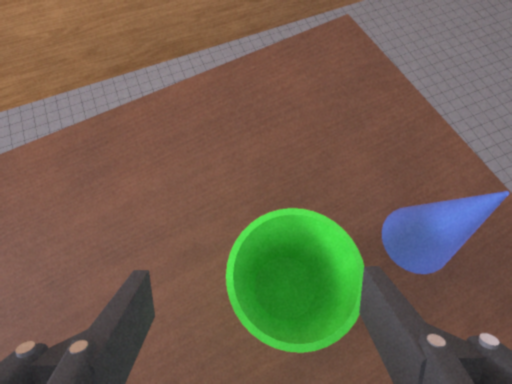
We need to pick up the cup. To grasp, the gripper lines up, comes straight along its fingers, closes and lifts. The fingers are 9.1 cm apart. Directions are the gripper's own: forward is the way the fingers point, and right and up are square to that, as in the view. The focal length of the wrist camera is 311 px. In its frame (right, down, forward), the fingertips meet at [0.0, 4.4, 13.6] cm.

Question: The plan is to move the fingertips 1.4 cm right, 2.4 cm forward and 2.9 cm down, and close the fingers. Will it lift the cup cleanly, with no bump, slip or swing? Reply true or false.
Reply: true
